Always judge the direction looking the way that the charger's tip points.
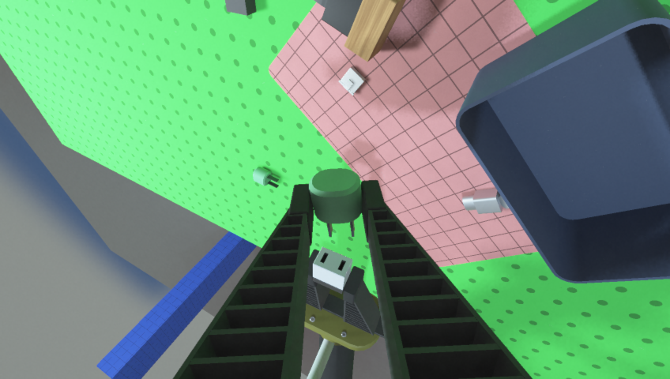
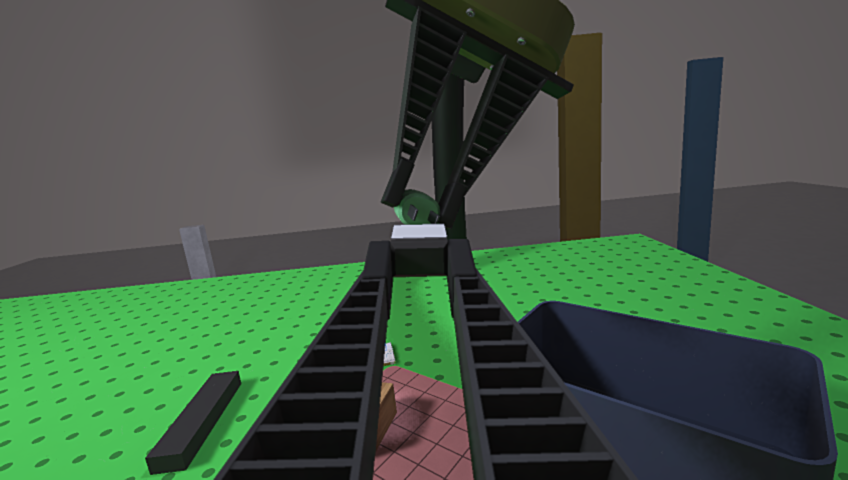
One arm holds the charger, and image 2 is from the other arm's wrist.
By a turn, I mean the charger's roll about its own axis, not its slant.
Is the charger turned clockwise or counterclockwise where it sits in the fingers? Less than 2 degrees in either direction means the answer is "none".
Clockwise
